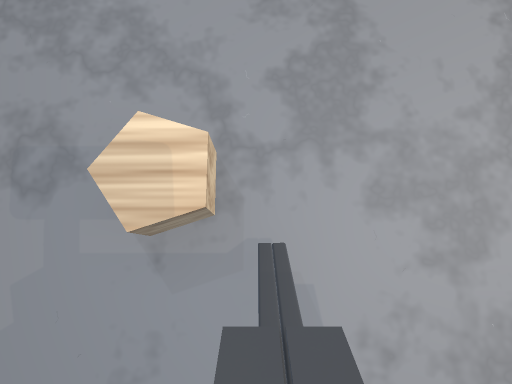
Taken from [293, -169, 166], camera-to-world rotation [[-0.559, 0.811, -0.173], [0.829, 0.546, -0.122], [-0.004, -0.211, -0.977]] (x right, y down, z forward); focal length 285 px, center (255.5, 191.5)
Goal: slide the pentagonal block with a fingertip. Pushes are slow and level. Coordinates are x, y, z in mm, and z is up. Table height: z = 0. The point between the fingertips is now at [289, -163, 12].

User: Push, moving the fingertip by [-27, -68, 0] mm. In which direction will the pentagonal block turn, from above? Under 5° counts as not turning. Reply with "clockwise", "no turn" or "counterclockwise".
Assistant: counterclockwise
